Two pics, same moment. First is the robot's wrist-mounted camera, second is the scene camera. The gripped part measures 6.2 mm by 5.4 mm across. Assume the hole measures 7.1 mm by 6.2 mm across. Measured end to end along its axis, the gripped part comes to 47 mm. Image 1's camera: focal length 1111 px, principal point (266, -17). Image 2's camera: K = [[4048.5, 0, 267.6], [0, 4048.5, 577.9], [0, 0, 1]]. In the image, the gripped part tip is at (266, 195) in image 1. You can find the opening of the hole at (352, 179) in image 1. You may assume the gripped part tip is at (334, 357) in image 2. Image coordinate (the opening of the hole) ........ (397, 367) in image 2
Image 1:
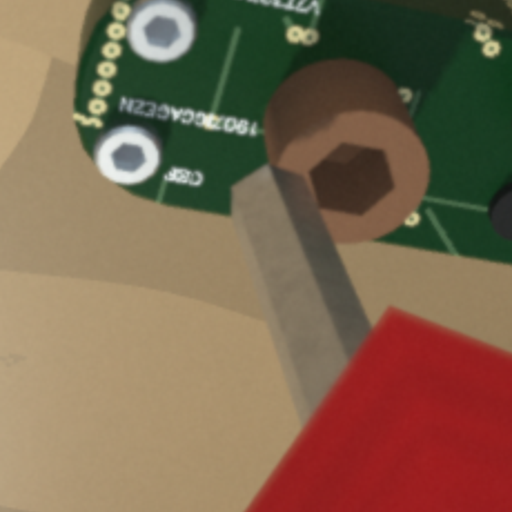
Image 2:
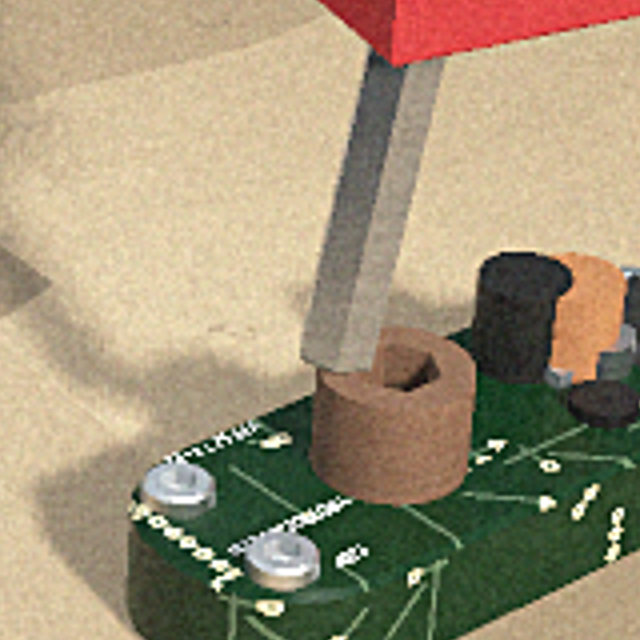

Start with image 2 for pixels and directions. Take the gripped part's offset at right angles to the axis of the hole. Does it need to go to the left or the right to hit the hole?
right
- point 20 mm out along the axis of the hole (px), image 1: (408, 364)
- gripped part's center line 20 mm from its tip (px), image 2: (392, 112)
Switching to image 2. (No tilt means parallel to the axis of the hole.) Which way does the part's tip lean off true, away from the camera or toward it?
Toward
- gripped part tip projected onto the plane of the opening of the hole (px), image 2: (330, 399)
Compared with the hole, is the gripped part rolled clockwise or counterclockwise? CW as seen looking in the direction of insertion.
clockwise
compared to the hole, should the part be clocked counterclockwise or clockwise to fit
counterclockwise
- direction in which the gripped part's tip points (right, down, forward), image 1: [-0.24, -0.46, 0.85]
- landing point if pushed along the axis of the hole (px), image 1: (261, 167)
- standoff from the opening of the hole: 3.7 mm
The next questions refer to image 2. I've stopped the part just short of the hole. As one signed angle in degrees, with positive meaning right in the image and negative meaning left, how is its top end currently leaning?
8°
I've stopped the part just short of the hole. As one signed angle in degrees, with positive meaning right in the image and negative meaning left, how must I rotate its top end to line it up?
-8°
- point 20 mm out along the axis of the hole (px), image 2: (418, 132)
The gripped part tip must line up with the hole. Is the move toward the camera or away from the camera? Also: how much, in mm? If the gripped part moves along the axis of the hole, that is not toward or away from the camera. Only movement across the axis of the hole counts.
away, 5.4 mm
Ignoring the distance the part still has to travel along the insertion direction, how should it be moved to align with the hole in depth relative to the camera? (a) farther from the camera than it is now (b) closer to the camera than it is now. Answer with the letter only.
a
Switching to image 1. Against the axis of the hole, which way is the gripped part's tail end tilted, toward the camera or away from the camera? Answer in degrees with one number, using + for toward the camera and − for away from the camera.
-6
